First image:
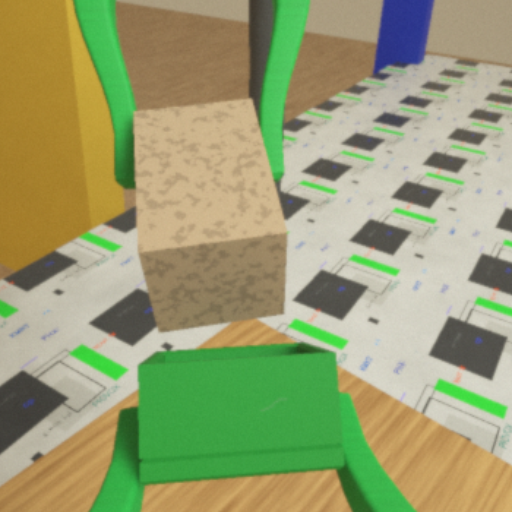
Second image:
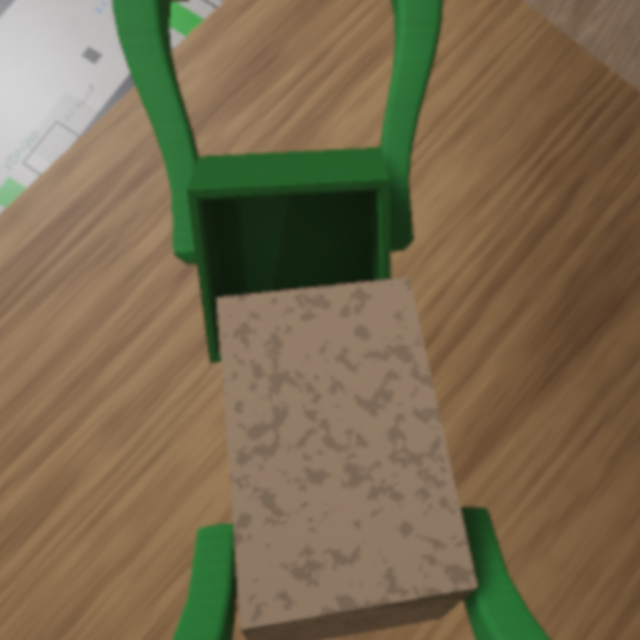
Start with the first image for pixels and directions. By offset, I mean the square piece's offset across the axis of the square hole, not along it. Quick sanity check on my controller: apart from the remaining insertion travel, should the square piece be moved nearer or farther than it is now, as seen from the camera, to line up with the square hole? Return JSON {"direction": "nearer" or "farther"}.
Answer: {"direction": "nearer"}

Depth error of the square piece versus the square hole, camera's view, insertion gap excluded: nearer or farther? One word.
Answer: farther

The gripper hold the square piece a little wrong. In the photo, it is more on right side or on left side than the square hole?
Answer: Left side

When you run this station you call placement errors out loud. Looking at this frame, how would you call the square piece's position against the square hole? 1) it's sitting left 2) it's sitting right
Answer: 1

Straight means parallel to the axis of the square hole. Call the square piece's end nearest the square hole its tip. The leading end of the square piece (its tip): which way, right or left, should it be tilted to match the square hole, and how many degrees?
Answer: Left, 5°

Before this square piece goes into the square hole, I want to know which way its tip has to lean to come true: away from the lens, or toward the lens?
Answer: Away from the lens

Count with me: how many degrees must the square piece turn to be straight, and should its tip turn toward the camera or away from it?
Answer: 34 degrees, away from the camera.

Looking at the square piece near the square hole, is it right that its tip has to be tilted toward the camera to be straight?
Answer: No
